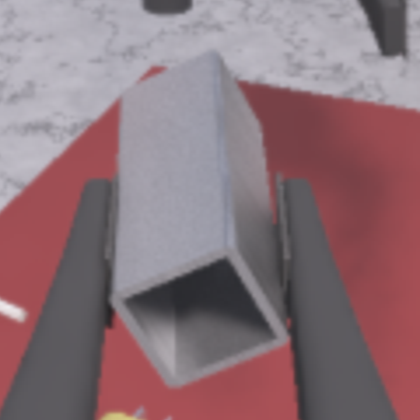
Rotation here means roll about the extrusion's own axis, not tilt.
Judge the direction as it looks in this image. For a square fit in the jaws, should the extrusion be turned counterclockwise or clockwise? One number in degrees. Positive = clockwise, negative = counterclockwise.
26.6
